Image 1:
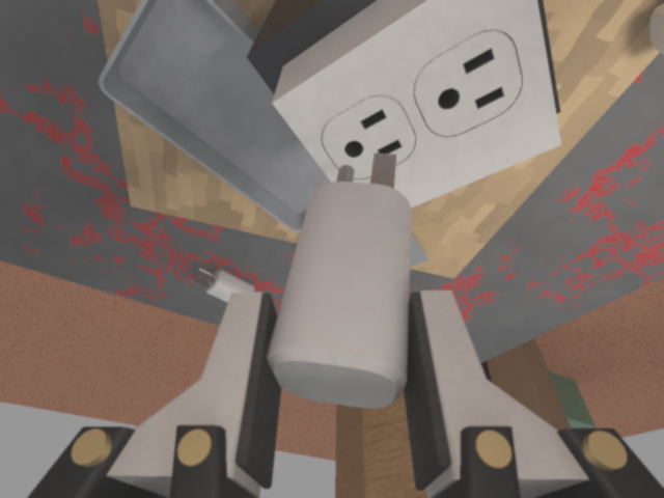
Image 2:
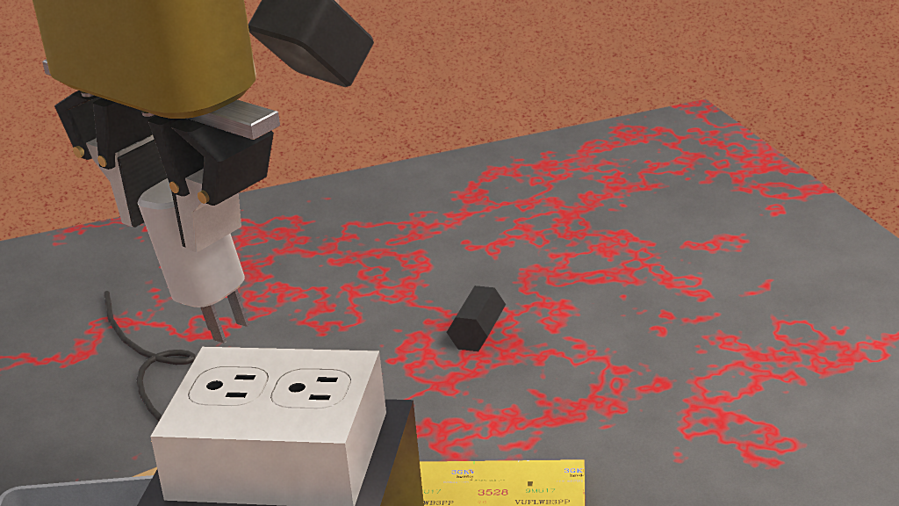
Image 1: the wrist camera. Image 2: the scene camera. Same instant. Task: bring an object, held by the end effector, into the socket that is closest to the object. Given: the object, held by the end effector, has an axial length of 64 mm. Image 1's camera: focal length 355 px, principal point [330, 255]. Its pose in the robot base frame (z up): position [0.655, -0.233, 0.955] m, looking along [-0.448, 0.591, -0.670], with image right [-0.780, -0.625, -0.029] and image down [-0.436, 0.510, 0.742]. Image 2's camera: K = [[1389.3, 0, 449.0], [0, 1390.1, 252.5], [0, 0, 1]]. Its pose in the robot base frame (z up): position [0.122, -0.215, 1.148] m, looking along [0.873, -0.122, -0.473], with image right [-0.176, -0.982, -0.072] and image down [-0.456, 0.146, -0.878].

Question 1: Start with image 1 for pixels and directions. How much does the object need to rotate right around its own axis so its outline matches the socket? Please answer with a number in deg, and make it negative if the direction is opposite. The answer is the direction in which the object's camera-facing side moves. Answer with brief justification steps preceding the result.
Across its tip, its midline runs from [339, 169] to [393, 173]
Matched to the socket, that would run from [343, 180] to [391, 161]
So it's rolled about 30° right
Answer: -30

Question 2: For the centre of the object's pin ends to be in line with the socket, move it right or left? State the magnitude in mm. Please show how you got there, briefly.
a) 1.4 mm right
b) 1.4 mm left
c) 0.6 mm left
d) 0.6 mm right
Tip at [366, 171], socket at [368, 141]
Gap along the axis ≈ 23.5 mm
Pushed straight in, it lands at [363, 131]
Its miss has a component of 4.2 px left
Scale that way ≈ 2.9 px/mm
Offset = 4.2 / 2.9 = 1.4 mm
Answer: a

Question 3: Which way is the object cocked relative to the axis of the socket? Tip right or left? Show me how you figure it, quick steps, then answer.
Tip at [366, 171]
50 mm back along its center line: [344, 320]
If it were straight, that would be at [375, 313]
The difference has a component of 32.8 px left
At about 4.75 px/mm, that's 32.8 / 4.75 = 6.9 mm
Its tail end leans asin(6.9 / 50) = 8° that way, so its tip points right
Answer: Right

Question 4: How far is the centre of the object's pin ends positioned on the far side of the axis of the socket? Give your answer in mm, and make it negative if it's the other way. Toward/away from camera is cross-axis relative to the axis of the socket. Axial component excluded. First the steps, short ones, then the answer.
Image 1: tip at [366, 171], socket at [368, 141]
Image 2: tip at [223, 330], socket at [228, 385]
Let g be the gap along the axis, d the offset away from image 1's camera, and s the offset to the right in image 1
s ≈ -1.5 mm
In image 1 it looks 8.5 mm out along the axis: 0.51 g + 0.86 d + 0.01 s = 8.5
In image 2 it looks 21.8 mm out along the axis: 0.84 g - 0.37 d - 0.39 s = 21.8
Solving: g = 23.5 mm, d = -4.0 mm
Answer: -4.0

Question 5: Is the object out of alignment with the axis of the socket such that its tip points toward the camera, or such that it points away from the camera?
Toward

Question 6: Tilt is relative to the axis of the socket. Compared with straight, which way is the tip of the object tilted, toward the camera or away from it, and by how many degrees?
Toward the camera, 4°
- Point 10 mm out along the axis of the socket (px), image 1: [369, 157]
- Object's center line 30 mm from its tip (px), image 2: [201, 266]
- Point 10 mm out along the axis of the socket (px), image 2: [224, 364]
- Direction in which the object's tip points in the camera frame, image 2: [0.22, 0.87, 0.44]
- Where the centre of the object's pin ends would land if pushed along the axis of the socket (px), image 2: [232, 379]

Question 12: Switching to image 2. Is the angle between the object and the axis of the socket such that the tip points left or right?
Right

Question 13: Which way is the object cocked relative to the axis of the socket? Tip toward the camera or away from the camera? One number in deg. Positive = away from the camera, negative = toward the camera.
-3
